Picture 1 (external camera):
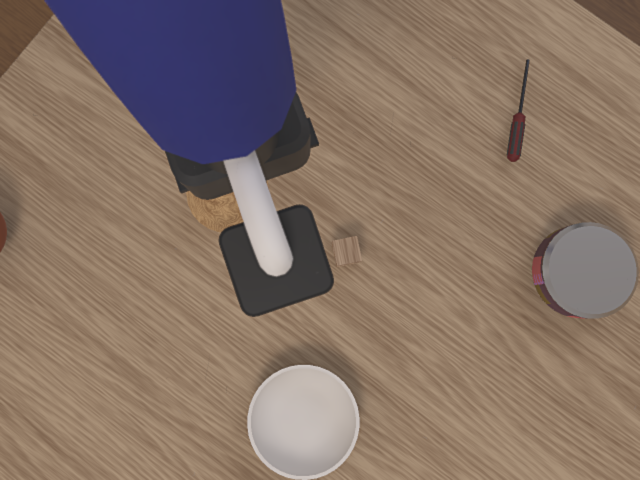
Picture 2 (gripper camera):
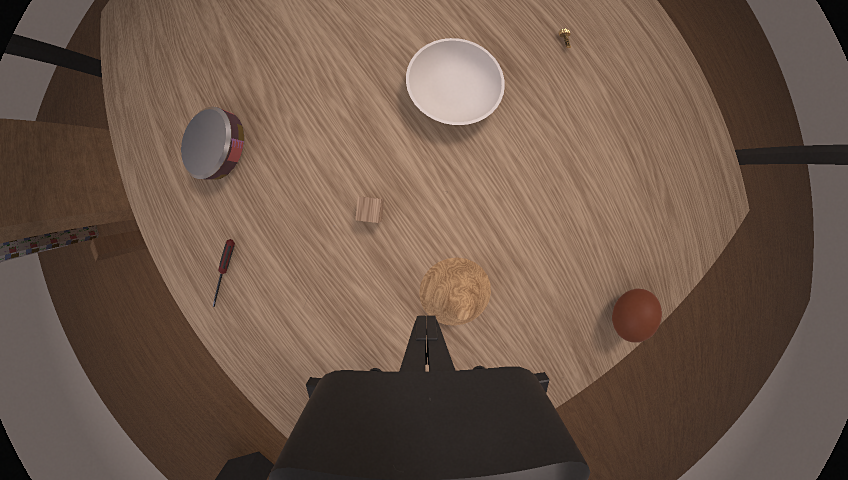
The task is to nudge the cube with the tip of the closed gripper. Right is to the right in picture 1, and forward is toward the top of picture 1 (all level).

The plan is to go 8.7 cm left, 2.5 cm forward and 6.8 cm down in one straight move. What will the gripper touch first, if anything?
Nothing
